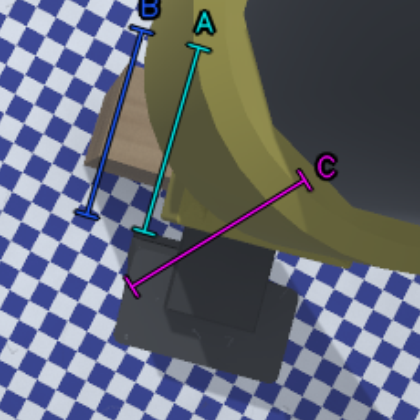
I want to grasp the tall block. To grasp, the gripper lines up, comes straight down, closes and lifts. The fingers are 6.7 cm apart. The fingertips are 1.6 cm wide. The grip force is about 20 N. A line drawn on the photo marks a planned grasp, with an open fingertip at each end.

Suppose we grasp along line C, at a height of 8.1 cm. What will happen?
A finger catches its edge, and pushes it aside.
